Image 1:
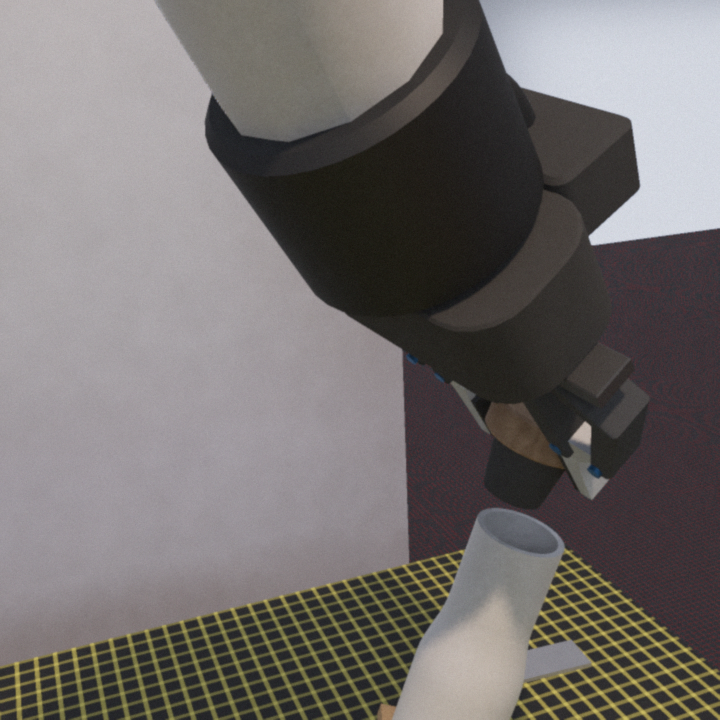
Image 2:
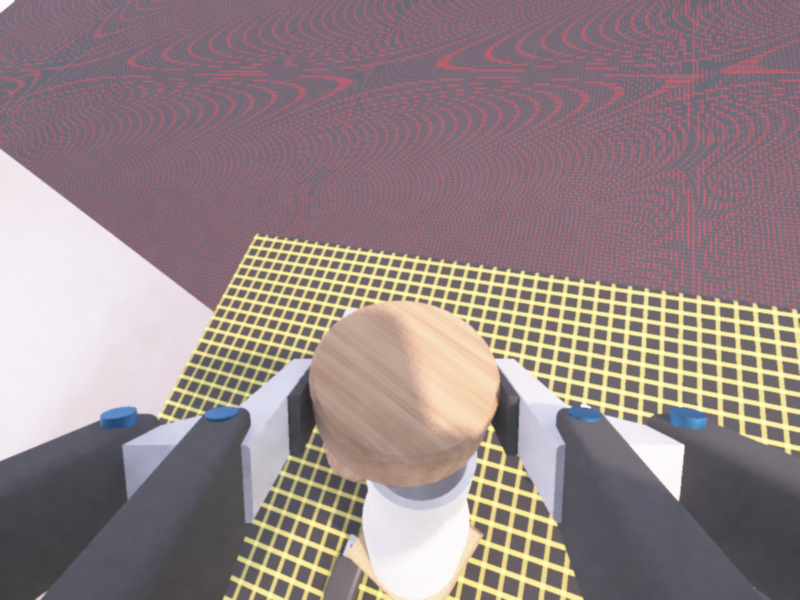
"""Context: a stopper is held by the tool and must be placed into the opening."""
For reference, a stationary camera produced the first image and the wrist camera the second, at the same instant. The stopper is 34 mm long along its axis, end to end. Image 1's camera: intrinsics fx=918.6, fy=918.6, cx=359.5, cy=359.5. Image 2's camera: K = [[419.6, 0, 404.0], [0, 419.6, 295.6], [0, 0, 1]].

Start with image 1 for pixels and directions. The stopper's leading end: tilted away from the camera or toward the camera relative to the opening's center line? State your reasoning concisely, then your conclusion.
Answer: If it were straight, the stopper would be seen about 68° from end-on
It's seen about 66° from end-on
Its rear end leans 68 - 66 = 2° toward the camera, so its leading end points away from the camera
Final answer: Away
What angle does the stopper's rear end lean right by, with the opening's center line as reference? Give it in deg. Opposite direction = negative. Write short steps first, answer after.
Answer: Leading end at (512, 491)
20 mm back along its center line: (533, 444)
If it were straight, that would be at (530, 442)
The difference has a component of 3.4 px right
At about 2.88 px/mm, that's 3.4 / 2.88 = 1.2 mm
Its rear end leans asin(1.2 / 20) = 3° that way, so its leading end points left
Final answer: 3
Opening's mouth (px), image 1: (520, 531)
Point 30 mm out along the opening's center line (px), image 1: (548, 459)
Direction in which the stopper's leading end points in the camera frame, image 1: [-0.32, 0.88, 0.34]
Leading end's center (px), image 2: (396, 442)
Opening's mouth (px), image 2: (419, 449)
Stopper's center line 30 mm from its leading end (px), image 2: (404, 378)
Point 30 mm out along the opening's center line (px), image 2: (423, 394)
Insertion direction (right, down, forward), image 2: [0.00, 0.69, 0.72]
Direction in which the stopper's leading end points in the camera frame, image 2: [-0.07, 0.69, 0.72]
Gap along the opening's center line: 13.6 mm
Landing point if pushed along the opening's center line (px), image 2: (397, 463)
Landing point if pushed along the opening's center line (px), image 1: (500, 523)
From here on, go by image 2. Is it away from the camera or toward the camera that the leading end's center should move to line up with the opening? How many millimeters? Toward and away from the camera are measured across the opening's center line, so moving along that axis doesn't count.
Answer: Away, 4.4 mm
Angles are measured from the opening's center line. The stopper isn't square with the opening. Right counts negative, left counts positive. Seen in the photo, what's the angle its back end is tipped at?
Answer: -4°
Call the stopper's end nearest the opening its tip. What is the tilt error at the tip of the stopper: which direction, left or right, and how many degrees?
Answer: Left, 4°
